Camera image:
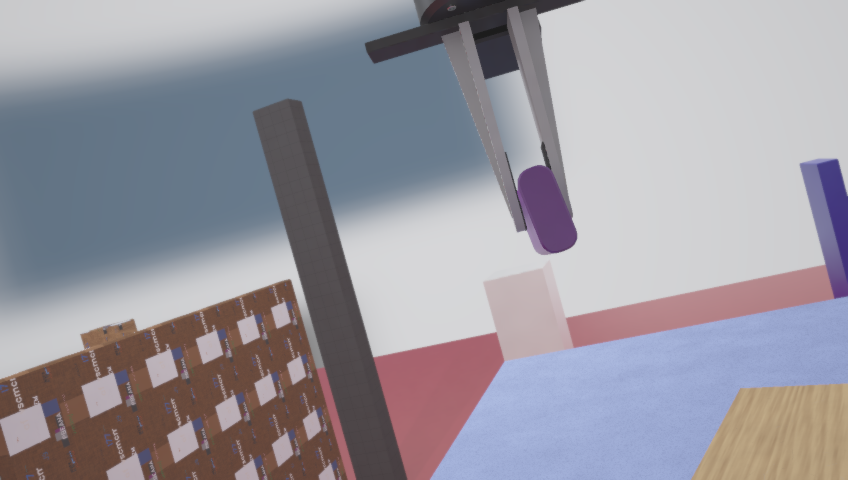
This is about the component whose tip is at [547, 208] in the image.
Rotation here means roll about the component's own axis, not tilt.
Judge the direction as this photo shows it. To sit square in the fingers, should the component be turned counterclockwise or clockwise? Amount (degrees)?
Clockwise, 6.5 degrees
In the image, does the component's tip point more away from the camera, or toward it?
Toward
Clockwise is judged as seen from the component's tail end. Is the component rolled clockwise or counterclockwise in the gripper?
Clockwise
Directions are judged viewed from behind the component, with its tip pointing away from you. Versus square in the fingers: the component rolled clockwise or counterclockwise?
Clockwise
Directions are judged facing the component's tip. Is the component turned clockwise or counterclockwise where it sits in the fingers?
Counterclockwise
